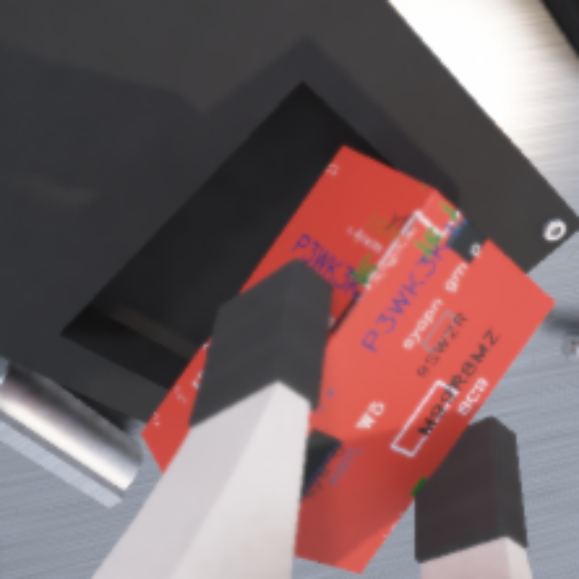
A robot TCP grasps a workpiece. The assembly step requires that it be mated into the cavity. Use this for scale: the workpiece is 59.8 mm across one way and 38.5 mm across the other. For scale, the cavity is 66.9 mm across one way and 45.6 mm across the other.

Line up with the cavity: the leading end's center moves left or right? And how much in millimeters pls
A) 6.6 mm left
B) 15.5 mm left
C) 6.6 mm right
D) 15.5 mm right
A
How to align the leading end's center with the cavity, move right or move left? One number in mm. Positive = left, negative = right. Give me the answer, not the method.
6.6
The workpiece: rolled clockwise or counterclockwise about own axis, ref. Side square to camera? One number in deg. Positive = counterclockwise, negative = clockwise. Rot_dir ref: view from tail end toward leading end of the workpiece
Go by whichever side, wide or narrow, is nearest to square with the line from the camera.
9
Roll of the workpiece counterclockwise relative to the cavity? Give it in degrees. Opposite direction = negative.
1
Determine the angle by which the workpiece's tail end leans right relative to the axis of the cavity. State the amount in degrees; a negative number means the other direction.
19
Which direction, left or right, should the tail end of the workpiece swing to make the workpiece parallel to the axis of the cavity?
Left
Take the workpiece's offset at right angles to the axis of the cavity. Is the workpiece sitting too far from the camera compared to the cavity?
Yes
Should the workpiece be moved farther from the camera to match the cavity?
No
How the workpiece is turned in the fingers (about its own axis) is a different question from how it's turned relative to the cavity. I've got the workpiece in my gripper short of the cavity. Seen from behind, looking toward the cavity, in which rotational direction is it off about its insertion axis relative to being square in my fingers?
Counter-clockwise
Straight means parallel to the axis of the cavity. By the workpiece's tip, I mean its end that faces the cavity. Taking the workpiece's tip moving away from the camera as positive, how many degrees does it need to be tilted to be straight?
-6°
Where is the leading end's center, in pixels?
(315, 333)
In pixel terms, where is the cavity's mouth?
(265, 280)
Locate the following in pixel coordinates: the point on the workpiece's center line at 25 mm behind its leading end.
(390, 401)
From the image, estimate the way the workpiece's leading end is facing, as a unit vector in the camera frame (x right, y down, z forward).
[-0.53, -0.40, 0.75]
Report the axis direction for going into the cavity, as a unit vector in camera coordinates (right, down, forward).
[-0.24, -0.59, 0.77]
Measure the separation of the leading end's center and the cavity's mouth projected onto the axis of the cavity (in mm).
13.6 mm
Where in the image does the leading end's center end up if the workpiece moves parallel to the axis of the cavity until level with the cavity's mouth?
(302, 291)
